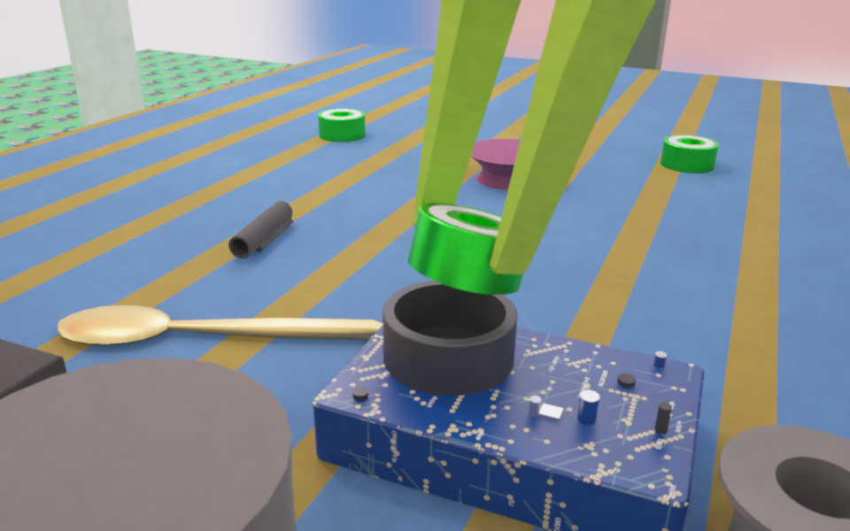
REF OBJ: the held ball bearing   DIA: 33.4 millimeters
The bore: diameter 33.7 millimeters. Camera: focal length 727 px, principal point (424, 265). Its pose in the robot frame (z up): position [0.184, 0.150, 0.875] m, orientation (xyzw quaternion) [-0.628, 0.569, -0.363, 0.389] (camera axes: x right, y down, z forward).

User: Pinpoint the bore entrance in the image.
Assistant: (450, 309)
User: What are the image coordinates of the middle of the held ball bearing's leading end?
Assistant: (463, 272)
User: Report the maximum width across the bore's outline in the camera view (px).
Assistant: 112 px
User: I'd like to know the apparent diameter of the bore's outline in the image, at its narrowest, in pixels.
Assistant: 55 px
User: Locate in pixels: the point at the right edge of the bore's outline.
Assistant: (506, 311)
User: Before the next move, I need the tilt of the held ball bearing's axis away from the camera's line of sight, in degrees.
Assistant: 74°
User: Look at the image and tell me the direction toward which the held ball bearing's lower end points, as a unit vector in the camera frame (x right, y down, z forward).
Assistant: [-0.23, 0.93, 0.28]
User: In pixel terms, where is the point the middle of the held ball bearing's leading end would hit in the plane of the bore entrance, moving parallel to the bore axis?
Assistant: (462, 313)
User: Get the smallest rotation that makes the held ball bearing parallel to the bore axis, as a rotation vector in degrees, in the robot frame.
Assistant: [-11, -10, 0]
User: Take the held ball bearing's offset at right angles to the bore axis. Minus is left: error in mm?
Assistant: 4 mm
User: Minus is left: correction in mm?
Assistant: -4 mm
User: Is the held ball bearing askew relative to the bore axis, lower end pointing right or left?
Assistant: left
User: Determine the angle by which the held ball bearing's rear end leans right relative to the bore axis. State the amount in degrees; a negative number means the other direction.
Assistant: 12
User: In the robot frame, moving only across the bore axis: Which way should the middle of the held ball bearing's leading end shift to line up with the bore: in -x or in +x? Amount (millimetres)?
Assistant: +x, 2 mm
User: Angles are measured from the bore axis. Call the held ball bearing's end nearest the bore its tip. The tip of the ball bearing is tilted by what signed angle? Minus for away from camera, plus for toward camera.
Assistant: +9°
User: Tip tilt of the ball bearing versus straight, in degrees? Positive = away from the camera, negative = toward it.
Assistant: -9°
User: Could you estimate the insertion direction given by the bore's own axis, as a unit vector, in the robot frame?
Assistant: [0.00, 0.00, -1.00]
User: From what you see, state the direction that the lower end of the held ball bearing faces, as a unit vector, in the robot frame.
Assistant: [-0.17, 0.20, -0.97]
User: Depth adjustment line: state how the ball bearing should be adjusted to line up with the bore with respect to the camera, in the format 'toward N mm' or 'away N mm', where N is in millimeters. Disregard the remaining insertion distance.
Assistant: away 2 mm
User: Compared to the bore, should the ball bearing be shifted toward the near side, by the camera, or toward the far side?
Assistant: Toward the far side, 2 mm.
